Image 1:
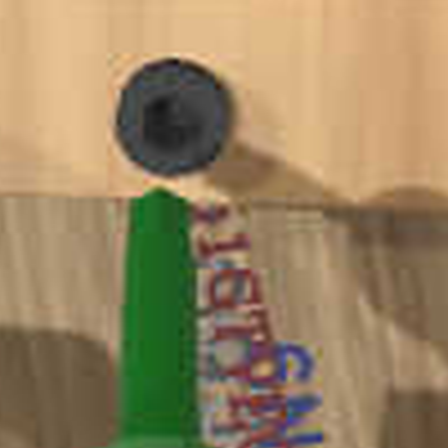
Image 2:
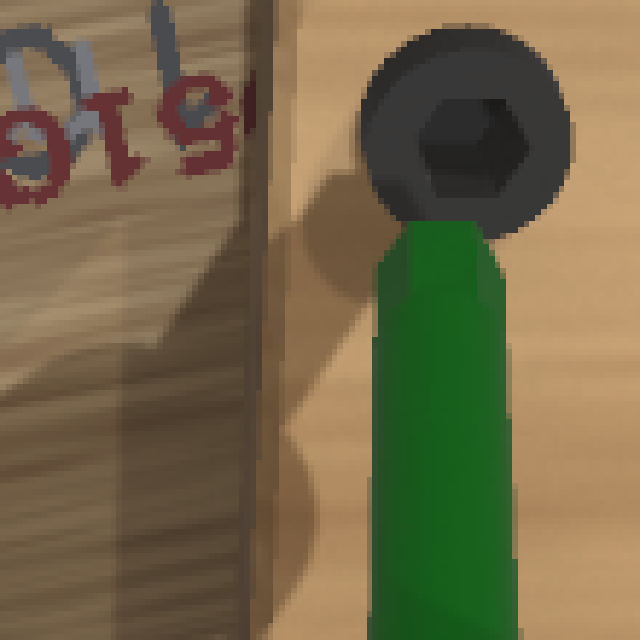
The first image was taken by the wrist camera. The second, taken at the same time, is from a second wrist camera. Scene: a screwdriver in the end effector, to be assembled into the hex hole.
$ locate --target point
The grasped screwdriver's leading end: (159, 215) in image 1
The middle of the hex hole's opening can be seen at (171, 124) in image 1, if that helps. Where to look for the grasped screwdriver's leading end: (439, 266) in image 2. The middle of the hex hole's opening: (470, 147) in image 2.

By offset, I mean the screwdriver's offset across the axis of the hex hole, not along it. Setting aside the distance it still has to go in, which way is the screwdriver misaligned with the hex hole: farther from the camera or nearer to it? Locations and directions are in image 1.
Farther
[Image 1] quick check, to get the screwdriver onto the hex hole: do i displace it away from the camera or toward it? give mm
toward the camera, 4.4 mm
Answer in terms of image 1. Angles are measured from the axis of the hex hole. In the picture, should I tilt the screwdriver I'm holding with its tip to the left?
No
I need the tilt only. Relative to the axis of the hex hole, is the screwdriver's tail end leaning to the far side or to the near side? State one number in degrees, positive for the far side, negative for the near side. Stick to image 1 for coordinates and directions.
6.3
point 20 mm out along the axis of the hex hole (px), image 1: (159, 182)
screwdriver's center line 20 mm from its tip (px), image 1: (159, 307)
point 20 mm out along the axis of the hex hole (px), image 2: (517, 277)
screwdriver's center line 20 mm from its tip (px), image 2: (441, 438)
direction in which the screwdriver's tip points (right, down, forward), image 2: [0.00, -0.41, 0.91]
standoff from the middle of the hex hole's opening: 18.5 mm
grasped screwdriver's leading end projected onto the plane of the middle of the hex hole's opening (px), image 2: (401, 147)
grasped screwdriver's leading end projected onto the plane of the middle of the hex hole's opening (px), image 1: (170, 159)
